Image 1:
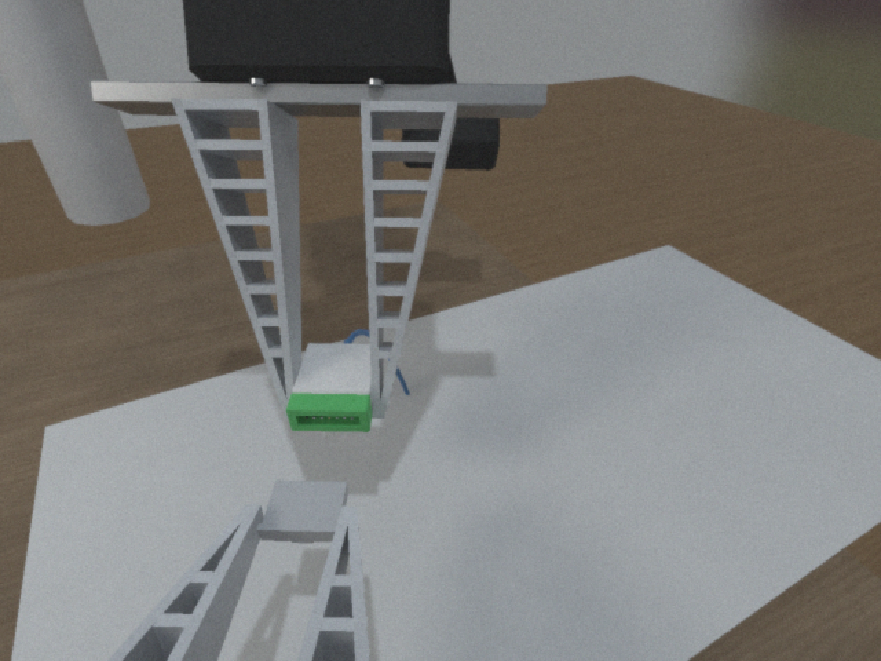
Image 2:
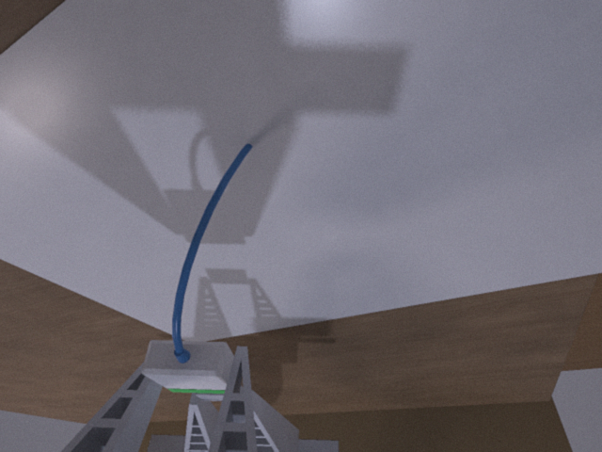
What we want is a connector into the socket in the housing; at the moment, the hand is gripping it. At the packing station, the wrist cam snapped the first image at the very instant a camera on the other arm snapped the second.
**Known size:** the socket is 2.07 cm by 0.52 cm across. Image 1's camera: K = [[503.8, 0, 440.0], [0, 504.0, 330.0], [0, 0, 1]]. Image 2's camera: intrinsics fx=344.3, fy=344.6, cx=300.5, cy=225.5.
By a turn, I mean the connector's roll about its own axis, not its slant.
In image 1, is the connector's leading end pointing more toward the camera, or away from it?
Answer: Away
